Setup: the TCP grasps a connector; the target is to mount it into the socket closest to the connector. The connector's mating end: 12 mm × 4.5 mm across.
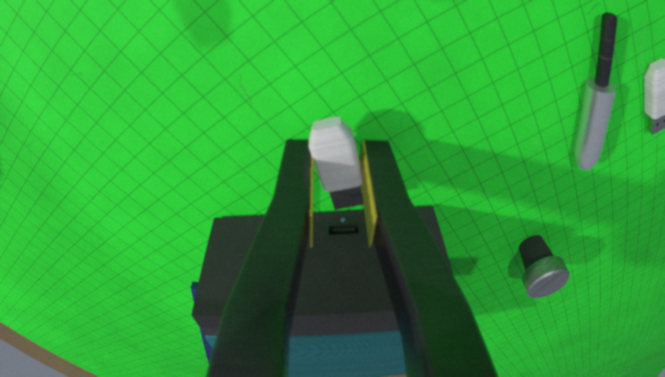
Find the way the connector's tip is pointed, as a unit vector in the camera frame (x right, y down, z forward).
[0.22, 0.72, 0.66]
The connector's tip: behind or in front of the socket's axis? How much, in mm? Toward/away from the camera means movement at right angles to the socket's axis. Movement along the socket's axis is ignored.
in front, 0.8 mm
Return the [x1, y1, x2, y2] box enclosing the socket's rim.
[328, 224, 359, 235]
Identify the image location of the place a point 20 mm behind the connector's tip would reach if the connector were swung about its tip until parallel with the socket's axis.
[348, 163]
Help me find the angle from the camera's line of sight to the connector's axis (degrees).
45°
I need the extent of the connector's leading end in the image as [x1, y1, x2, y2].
[334, 196, 364, 210]
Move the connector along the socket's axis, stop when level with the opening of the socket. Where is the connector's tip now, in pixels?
[349, 230]
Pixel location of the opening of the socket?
[343, 229]
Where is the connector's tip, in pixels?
[349, 203]
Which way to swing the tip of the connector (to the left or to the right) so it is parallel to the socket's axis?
left
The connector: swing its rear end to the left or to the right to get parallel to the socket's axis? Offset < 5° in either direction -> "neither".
right
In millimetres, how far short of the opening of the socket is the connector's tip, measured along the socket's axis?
16.1 mm
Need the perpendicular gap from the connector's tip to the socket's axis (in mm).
2.7 mm
